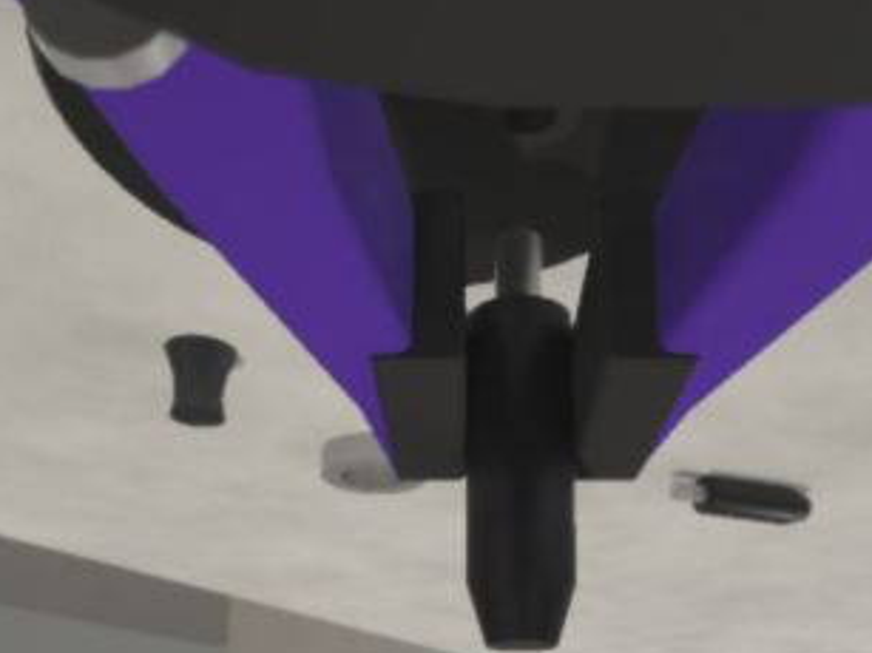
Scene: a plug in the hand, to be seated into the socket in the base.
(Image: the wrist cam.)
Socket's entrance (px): [530, 115]
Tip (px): [517, 235]
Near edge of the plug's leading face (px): [517, 225]
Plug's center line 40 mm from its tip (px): [521, 563]
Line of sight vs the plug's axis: 58°
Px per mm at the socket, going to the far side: 6.5
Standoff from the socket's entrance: 6 mm
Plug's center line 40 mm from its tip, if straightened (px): [521, 563]
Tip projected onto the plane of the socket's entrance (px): [517, 186]
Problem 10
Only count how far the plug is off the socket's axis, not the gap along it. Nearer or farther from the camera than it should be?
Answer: farther
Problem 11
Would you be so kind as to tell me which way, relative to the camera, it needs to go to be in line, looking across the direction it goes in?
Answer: Toward the camera
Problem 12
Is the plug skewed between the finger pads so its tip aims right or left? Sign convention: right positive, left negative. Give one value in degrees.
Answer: 0
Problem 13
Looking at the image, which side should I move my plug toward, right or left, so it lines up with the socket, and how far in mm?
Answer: Right, 2 mm
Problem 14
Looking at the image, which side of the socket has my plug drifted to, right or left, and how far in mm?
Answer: Left, 2 mm
